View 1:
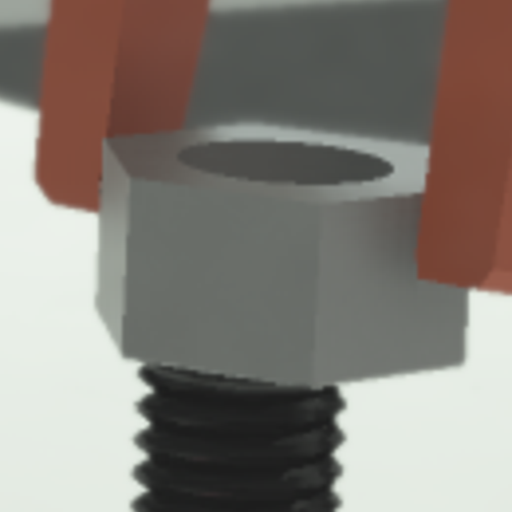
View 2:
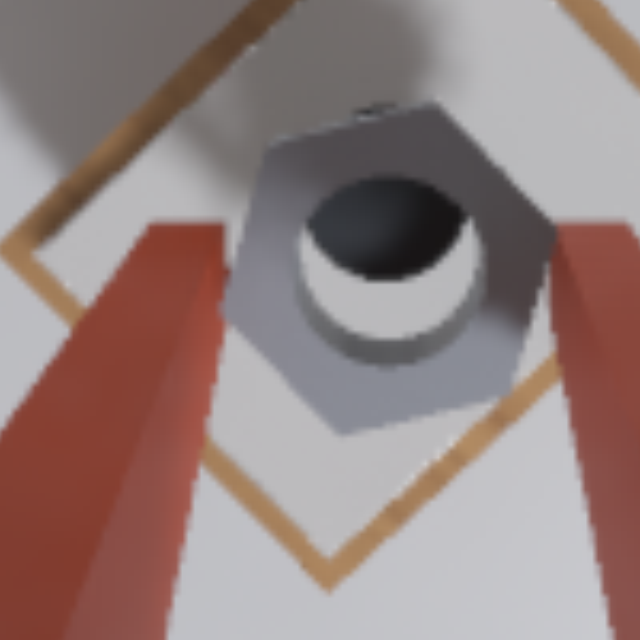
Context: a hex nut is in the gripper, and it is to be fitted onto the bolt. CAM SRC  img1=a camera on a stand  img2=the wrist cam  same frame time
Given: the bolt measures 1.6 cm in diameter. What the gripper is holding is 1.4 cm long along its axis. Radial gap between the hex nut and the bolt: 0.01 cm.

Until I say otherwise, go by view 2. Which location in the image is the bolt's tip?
(386, 201)
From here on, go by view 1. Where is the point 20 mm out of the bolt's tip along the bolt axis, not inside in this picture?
(257, 88)
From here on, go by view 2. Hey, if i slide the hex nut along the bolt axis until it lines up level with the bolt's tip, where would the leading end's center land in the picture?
(389, 251)
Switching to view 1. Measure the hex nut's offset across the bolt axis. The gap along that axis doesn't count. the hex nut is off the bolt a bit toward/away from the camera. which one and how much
away, 4 mm
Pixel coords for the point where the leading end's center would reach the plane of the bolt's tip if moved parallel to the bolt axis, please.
(275, 342)
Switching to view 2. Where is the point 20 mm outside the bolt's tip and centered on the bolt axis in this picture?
(385, 224)
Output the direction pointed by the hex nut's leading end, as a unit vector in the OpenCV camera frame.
[0.01, -0.08, 1.00]
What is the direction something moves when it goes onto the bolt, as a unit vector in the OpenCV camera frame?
[0.00, -0.09, 1.00]
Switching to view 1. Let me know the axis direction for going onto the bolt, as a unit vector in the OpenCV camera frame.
[-0.04, 0.99, 0.10]
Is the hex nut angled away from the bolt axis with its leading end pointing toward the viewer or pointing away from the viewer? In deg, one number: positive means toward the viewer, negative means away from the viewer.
0
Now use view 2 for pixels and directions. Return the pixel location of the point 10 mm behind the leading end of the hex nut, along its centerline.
(388, 266)
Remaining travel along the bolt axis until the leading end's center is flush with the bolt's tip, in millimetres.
0 mm
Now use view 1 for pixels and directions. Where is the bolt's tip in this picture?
(243, 352)
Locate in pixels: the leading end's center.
(276, 339)
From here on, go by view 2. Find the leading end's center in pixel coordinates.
(389, 252)
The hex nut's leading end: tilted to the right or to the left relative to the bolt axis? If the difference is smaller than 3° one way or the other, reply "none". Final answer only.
none
